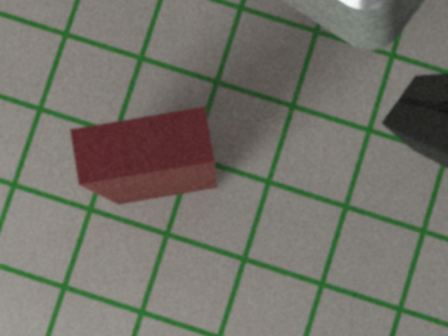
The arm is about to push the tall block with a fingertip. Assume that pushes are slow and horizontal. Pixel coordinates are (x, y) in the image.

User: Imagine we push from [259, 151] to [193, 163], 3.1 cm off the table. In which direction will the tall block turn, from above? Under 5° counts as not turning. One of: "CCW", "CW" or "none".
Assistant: none

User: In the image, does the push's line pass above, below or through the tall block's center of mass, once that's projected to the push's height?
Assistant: Through it

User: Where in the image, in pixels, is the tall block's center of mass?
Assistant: [155, 163]

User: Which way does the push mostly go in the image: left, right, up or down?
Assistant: left
